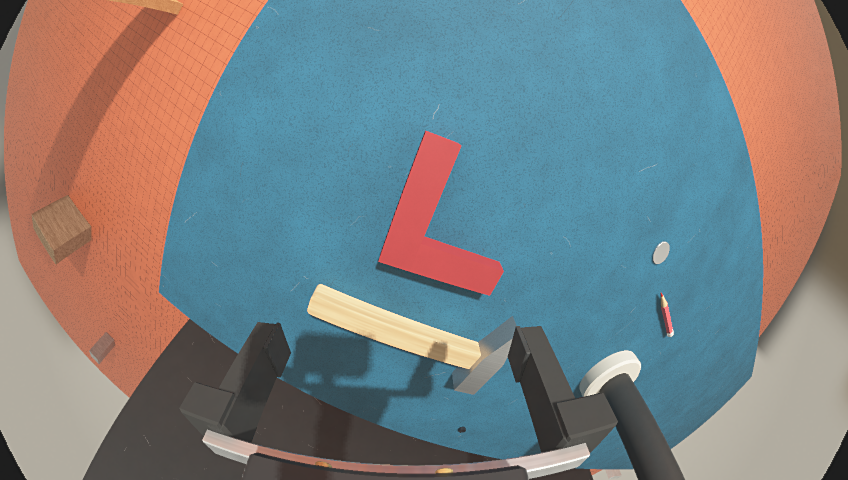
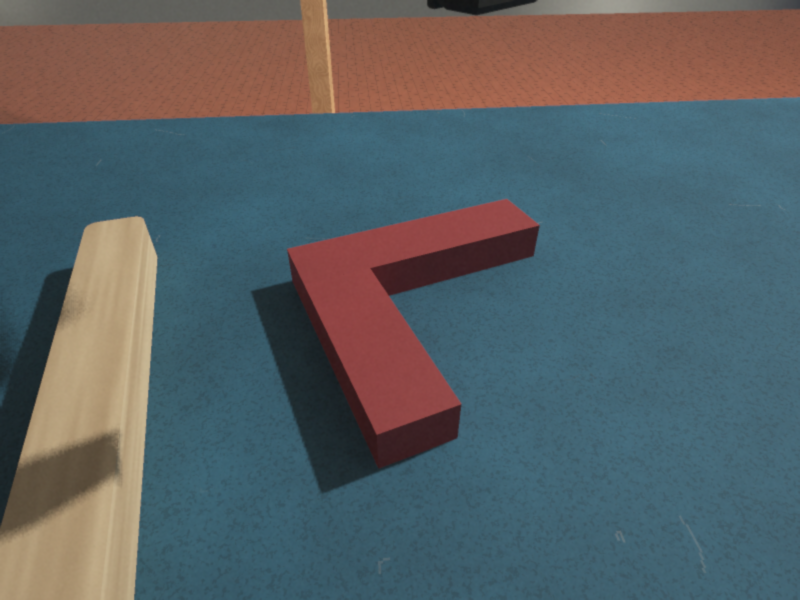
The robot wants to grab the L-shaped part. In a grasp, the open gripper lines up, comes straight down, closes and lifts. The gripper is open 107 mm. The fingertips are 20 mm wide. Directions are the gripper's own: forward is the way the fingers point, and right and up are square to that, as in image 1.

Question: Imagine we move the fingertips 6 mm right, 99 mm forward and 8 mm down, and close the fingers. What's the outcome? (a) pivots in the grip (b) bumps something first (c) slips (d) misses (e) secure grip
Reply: b
